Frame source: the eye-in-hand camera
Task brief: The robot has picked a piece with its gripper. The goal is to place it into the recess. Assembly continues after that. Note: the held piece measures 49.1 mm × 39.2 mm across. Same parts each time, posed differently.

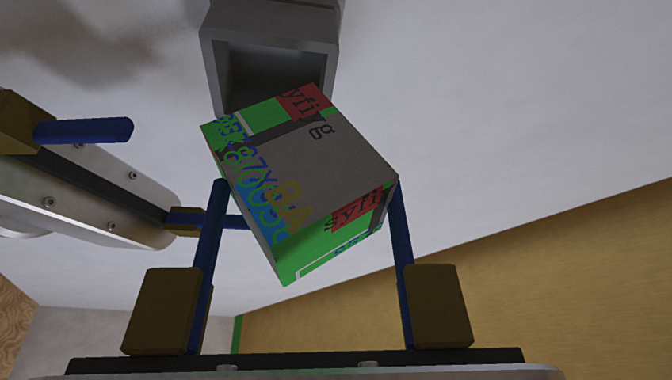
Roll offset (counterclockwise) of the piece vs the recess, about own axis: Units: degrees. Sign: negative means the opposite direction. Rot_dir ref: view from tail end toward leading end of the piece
7
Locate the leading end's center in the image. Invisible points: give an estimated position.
[265, 135]
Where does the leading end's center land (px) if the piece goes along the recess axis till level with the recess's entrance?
[274, 75]
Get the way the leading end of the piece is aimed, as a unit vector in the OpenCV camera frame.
[-0.55, -0.71, 0.44]

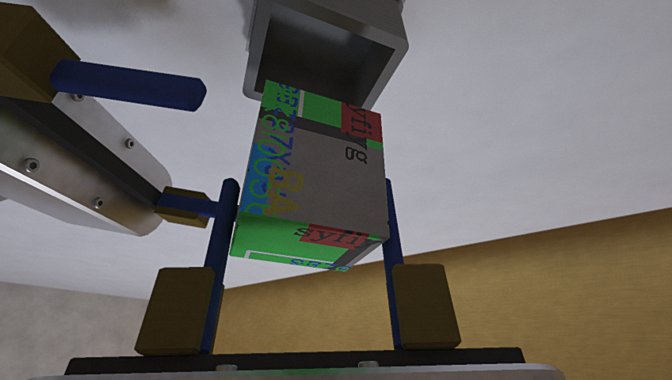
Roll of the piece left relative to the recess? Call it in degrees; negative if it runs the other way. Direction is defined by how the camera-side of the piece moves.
1
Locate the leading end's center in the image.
[312, 127]
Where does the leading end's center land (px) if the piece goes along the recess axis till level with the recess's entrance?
[314, 86]
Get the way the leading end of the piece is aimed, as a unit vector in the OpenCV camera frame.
[0.02, -0.85, 0.53]

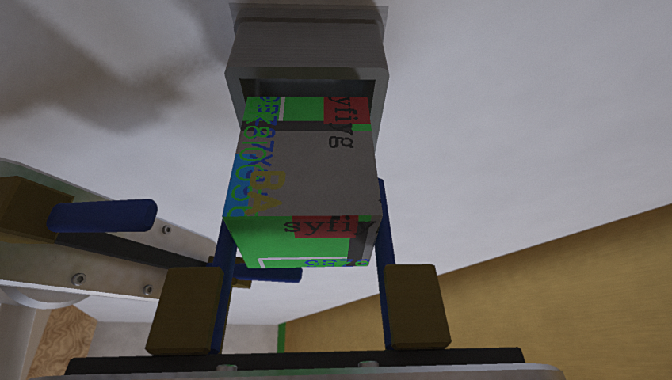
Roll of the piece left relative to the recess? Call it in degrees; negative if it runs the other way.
0
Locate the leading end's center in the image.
[309, 130]
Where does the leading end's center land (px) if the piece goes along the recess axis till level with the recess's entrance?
[310, 121]
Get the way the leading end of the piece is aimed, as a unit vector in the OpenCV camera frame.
[-0.03, -0.81, 0.59]

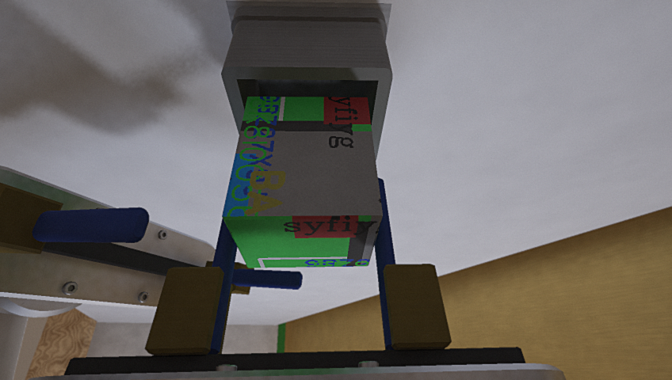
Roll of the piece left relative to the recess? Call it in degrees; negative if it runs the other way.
0
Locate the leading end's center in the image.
[309, 130]
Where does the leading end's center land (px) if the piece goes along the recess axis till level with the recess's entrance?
[309, 128]
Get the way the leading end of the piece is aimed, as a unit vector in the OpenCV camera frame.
[-0.03, -0.81, 0.59]

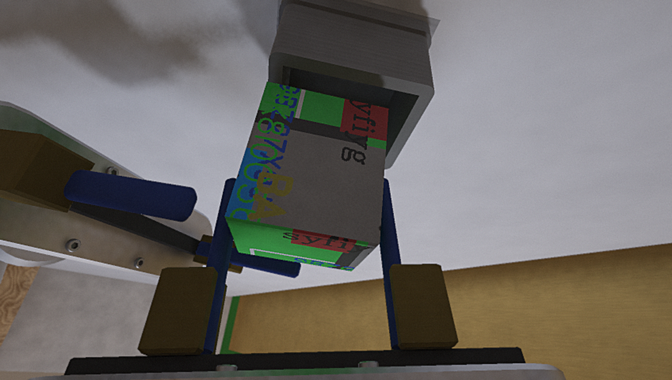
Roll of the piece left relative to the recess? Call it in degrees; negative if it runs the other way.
1
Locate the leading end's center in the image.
[322, 124]
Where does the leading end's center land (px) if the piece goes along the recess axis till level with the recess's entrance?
[323, 118]
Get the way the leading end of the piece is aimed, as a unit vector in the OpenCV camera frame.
[0.13, -0.88, 0.46]

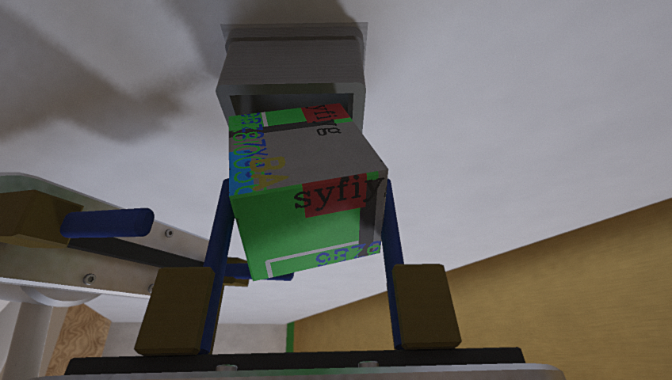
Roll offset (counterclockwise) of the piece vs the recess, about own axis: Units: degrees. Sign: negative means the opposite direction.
-2
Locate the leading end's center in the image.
[290, 147]
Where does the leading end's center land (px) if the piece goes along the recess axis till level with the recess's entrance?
[292, 127]
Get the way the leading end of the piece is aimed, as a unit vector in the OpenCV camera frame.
[-0.26, -0.58, 0.77]

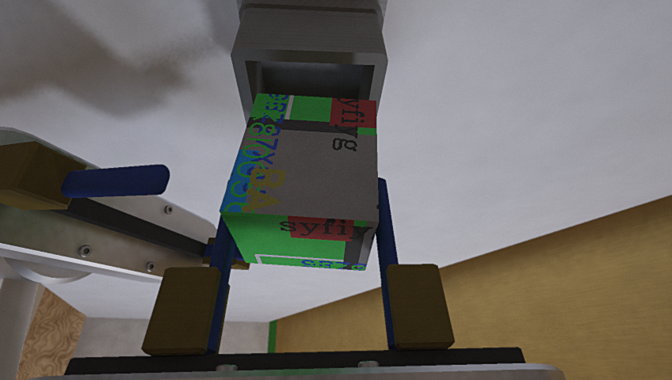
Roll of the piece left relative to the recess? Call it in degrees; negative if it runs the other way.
2
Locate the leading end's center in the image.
[317, 130]
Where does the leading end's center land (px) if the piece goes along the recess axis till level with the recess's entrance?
[317, 106]
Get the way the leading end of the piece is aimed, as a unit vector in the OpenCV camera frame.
[0.06, -0.81, 0.58]
